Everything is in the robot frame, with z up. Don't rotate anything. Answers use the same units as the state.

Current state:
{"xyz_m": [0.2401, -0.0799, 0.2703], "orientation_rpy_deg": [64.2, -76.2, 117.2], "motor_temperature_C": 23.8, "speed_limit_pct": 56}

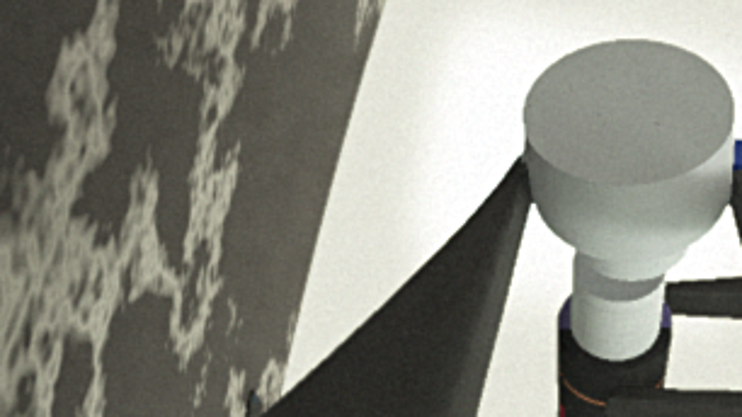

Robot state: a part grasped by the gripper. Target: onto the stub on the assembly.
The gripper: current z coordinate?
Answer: 0.2703
